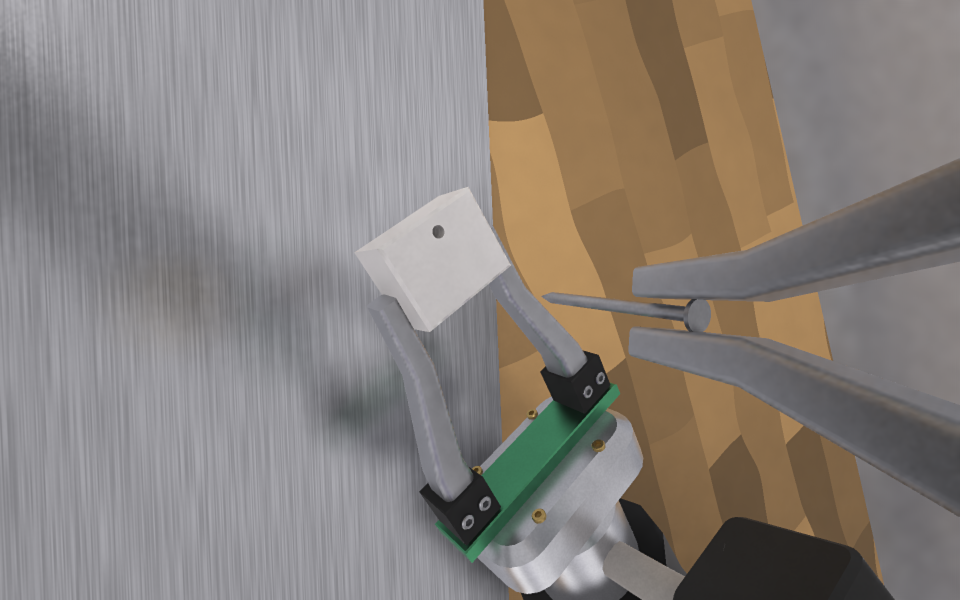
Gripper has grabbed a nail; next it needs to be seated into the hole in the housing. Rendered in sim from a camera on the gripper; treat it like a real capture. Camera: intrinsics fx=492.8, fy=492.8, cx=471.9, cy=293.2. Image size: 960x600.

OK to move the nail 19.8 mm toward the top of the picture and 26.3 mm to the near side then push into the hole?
Not yet. Swing the nail's tail end 2.6 degrees toward the top of the picture and 3.4 degrees to the far side, pivoting on its tip. Then make that move, and slide it straight in.
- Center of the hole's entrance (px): (438, 231)
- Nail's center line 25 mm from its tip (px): (603, 304)
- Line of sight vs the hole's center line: 28.4 degrees
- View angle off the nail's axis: 36.9 degrees
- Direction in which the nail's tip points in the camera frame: [-0.48, -0.07, 0.88]
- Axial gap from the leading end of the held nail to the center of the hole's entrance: 11.8 mm
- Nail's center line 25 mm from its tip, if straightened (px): (608, 298)
